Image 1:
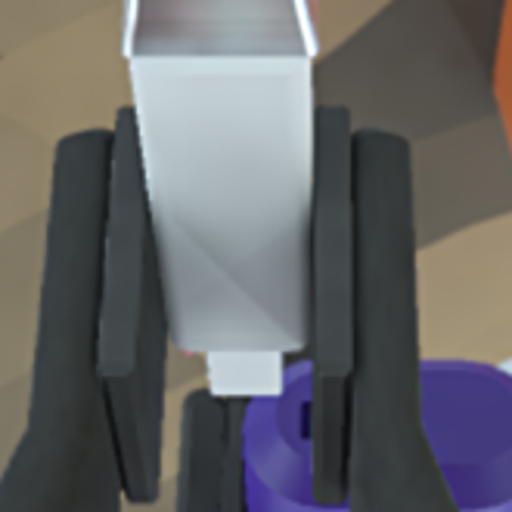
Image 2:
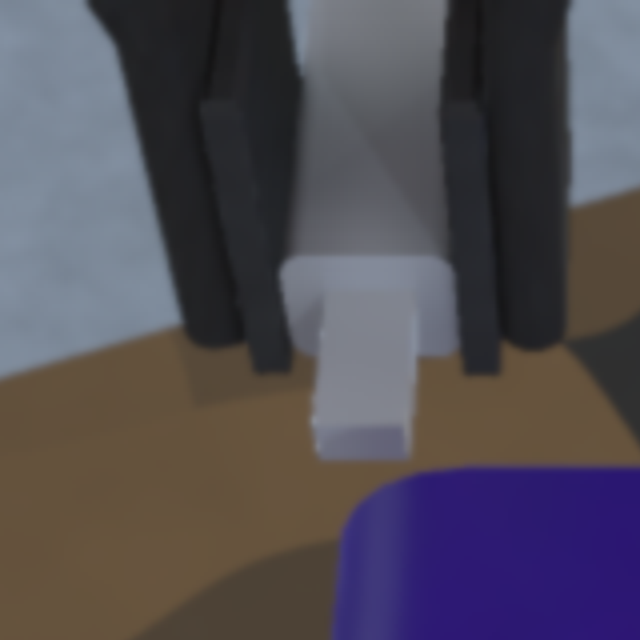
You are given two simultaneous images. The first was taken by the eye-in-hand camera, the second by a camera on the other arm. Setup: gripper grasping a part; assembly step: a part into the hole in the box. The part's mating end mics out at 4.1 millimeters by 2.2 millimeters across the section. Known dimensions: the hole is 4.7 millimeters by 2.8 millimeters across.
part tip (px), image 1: (246, 379)
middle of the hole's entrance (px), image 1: (337, 420)
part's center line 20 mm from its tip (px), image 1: (232, 179)
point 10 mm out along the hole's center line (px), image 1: (340, 334)
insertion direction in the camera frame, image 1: [0.01, 0.57, 0.82]
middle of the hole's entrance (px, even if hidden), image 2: (481, 515)
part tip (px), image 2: (361, 443)
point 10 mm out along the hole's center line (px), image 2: (490, 349)
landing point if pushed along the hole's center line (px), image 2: (354, 519)
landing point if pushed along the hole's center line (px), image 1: (248, 416)
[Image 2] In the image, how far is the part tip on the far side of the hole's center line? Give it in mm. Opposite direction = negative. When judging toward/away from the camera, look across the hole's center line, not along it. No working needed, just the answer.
1.0
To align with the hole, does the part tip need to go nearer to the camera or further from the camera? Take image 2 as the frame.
nearer
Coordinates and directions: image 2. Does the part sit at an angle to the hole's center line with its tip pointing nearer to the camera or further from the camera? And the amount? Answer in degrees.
1 deg further
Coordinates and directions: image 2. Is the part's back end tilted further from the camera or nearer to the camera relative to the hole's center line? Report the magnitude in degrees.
1 deg nearer
